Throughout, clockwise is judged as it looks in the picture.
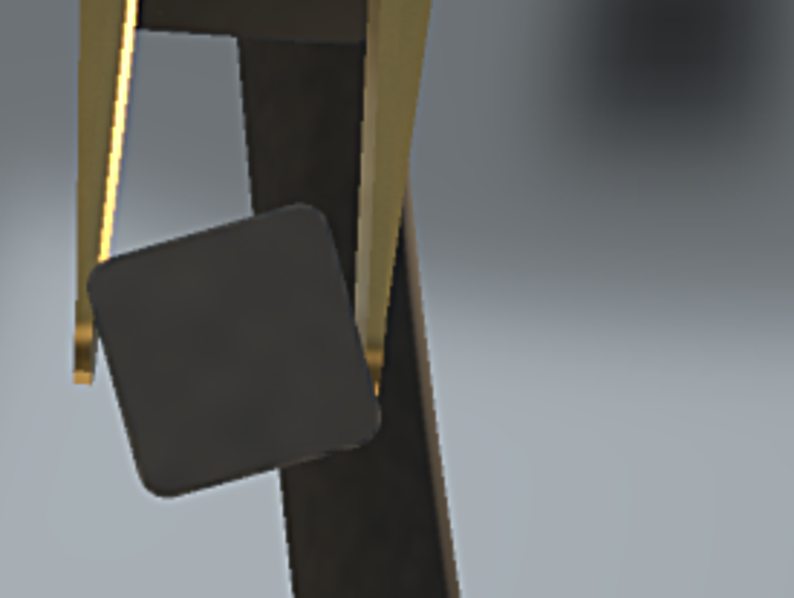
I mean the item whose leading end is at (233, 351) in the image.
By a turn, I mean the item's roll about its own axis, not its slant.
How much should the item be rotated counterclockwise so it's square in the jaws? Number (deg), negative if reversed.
-20.5
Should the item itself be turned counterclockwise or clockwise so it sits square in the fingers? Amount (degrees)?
clockwise, 20.5 degrees
